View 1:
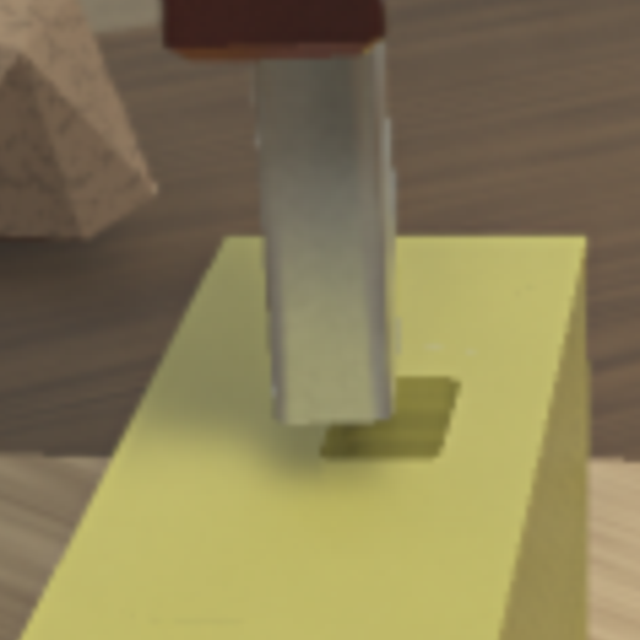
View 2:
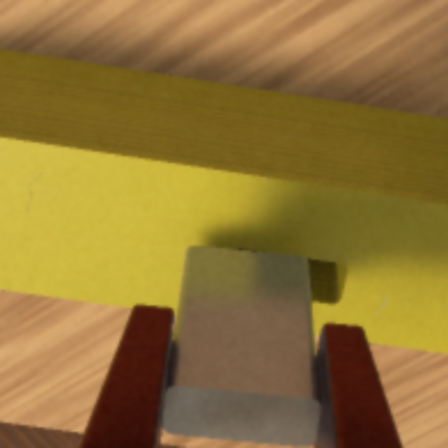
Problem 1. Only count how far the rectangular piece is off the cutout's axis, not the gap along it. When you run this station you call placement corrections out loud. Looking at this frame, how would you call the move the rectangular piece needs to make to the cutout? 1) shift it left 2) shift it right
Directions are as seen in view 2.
2

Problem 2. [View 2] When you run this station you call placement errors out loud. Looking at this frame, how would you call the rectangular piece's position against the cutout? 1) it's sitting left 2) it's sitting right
1

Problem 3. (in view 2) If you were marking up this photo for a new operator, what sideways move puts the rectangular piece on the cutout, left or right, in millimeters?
Right, 6 mm

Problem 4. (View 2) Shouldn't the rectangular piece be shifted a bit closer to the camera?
No

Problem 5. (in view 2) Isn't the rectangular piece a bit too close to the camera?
Yes

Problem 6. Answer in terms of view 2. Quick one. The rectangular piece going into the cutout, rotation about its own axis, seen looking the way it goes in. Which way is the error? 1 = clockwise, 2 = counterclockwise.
2

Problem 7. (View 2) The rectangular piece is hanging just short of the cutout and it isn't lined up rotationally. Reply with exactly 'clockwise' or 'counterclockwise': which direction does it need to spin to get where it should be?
clockwise

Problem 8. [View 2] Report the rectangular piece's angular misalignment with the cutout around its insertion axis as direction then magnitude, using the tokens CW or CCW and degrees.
CCW 3

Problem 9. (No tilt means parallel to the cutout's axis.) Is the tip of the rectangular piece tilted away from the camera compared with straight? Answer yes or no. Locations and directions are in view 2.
yes
